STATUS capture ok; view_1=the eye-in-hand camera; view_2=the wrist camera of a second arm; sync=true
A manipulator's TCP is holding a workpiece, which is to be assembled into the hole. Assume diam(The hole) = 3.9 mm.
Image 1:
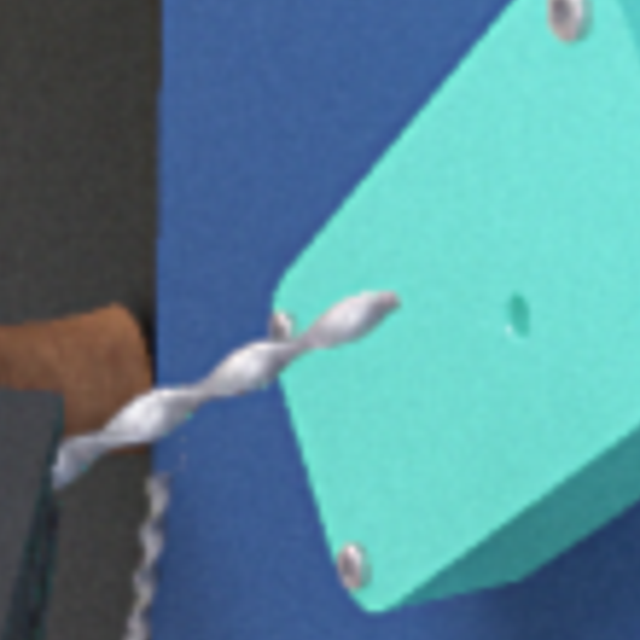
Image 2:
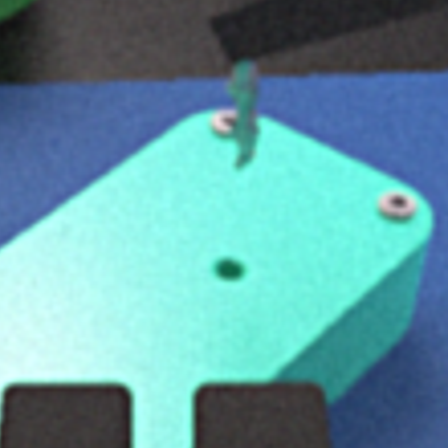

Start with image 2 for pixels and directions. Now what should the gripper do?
Tilt the workpiece's tail end 4° right and 26° farther from the camera, pivoting on its leading end. Shift the workpiece 4.2 mm closer to the camera. Then slide it straight in.
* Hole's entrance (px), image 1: (516, 317)
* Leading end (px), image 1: (396, 298)
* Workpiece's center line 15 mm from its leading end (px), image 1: (232, 378)
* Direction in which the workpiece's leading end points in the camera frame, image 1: [0.89, -0.43, 0.14]
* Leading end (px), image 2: (244, 159)
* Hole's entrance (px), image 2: (229, 269)
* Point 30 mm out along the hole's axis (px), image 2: (254, 48)
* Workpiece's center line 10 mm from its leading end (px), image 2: (243, 114)
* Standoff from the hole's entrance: 12.9 mm
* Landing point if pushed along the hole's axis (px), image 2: (234, 247)
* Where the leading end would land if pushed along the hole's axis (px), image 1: (529, 279)
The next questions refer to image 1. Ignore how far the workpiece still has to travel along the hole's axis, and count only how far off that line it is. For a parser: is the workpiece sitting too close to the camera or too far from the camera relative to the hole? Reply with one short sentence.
It is too close to the camera.
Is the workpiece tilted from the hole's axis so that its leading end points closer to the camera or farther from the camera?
Closer
